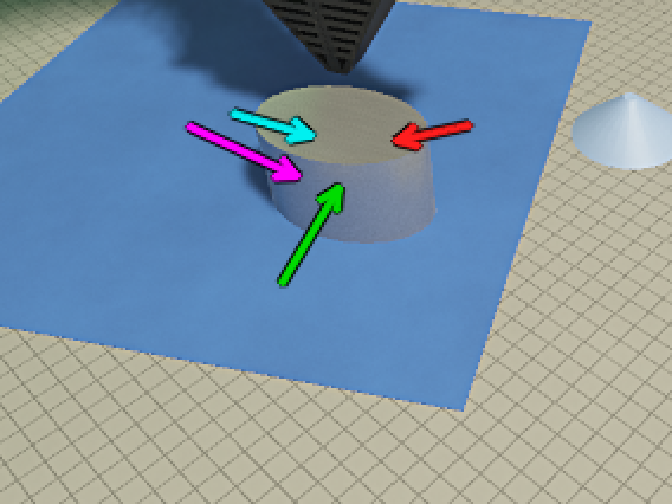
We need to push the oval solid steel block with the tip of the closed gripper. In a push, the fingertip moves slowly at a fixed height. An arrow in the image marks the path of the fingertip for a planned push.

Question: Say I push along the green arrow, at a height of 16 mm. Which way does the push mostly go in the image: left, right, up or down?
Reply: up

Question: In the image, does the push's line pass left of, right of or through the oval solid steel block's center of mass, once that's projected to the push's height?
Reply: Through it

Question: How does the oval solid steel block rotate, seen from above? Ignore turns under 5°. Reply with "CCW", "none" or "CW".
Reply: none
